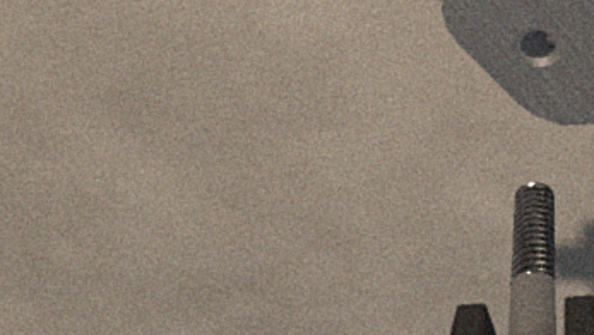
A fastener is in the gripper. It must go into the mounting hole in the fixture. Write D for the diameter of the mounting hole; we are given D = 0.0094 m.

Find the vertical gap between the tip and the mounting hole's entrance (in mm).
43.3

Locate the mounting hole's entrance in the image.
[538, 47]

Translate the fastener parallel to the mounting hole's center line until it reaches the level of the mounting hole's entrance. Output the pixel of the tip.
[537, 43]

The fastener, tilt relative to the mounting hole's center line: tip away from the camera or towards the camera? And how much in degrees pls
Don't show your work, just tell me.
1 deg away

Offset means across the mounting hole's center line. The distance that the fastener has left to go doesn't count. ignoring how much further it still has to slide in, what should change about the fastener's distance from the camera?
make it farther

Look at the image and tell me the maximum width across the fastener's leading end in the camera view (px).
39

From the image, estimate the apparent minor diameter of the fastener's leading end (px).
25

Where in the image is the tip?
[534, 194]

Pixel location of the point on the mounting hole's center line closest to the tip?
[536, 198]

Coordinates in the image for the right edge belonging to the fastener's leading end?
[554, 194]

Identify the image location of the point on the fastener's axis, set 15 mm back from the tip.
[533, 268]
